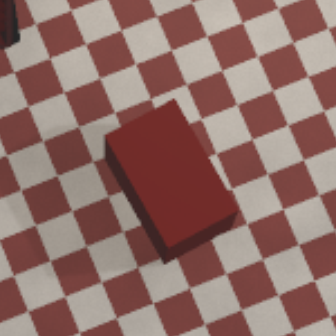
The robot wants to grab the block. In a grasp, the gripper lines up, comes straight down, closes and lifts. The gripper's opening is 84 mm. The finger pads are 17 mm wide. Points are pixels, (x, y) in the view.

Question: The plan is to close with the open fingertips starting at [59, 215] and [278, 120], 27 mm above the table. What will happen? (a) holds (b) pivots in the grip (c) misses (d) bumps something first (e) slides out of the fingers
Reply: c
